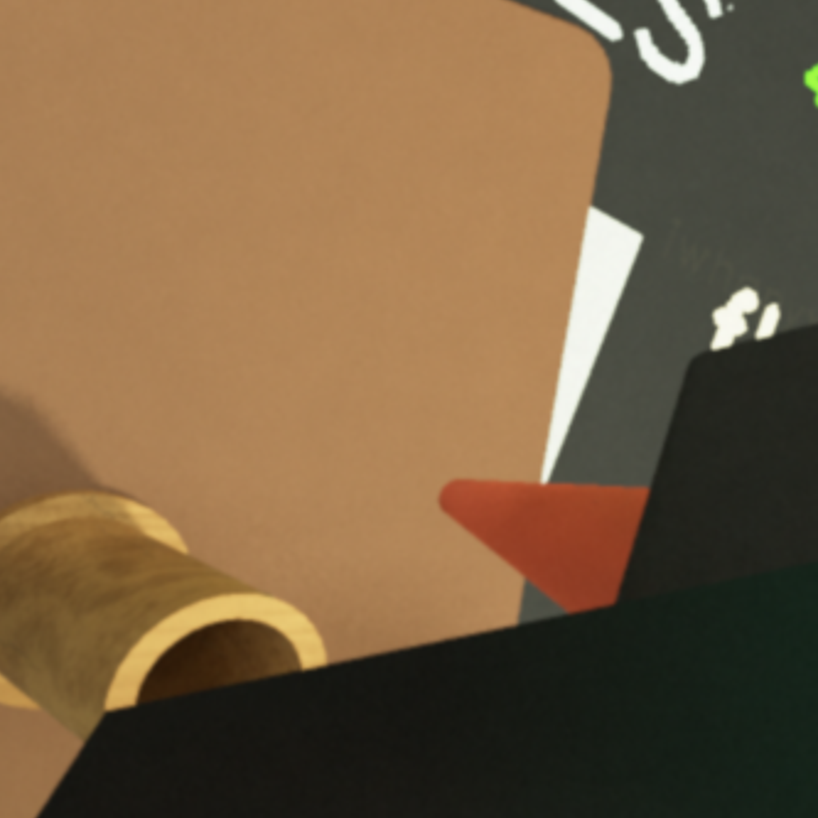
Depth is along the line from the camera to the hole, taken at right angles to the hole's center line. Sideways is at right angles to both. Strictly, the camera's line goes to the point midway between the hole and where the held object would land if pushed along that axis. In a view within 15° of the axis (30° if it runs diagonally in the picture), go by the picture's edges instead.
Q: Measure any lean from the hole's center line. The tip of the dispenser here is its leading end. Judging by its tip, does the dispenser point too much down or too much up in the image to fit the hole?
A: up
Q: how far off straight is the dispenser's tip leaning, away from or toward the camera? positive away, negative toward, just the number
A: +3°
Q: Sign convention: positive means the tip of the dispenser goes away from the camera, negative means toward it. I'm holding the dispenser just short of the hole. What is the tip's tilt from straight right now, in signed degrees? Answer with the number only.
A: 3
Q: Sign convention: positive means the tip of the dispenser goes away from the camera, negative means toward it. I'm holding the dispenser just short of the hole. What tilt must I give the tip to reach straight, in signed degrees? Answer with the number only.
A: -3
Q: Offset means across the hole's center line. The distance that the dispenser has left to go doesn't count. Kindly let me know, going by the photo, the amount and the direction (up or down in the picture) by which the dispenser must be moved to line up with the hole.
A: Down, 17.3 mm
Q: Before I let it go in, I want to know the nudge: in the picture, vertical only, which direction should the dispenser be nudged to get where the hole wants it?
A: Down
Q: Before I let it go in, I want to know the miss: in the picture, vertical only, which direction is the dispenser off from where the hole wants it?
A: Up
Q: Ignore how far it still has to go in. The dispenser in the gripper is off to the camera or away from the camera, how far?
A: To the camera, 12.0 mm.
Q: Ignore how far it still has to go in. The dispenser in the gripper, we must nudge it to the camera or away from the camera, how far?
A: Away from the camera, 12.0 mm.
